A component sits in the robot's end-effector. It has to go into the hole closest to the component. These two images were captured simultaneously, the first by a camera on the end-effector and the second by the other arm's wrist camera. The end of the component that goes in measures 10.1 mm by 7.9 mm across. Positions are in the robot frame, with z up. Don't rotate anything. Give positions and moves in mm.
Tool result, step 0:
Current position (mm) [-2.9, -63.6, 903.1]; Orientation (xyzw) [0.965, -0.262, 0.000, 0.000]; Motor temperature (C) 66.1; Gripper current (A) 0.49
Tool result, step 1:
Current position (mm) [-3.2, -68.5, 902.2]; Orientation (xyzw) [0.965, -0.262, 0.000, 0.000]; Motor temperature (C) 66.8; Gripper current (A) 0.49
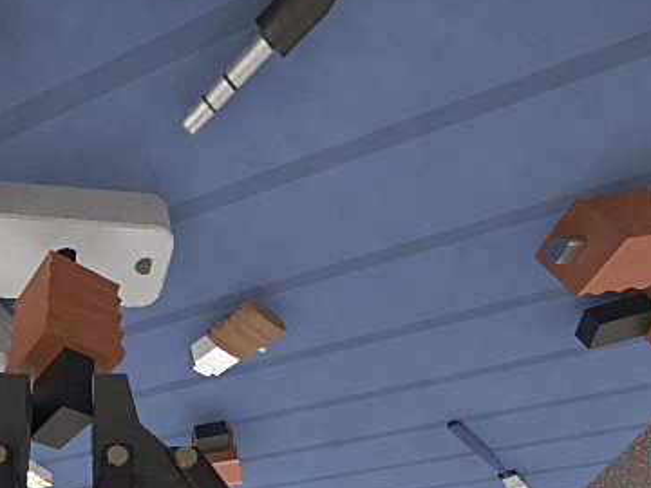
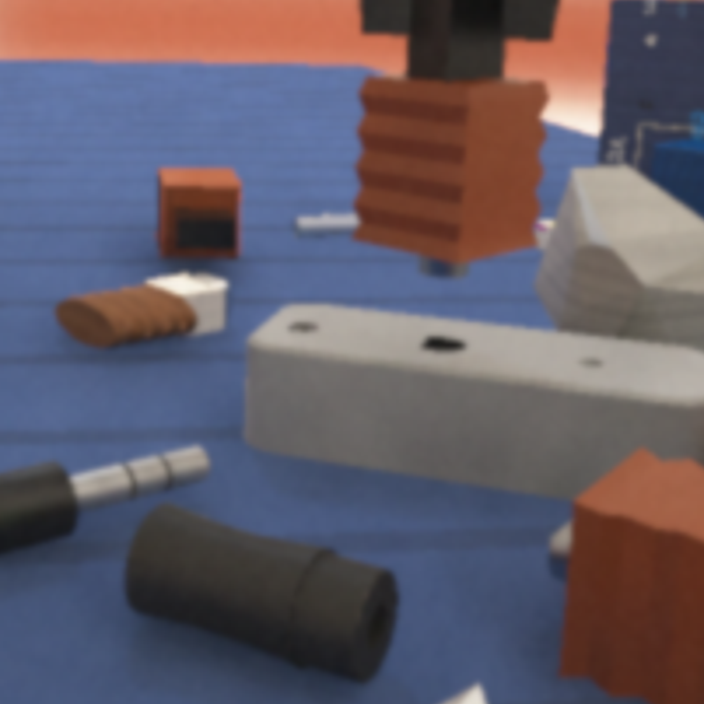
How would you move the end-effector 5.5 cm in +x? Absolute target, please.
[51.8, -68.5, 902.2]
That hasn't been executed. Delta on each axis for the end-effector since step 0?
[-0.3, -4.9, -0.9]
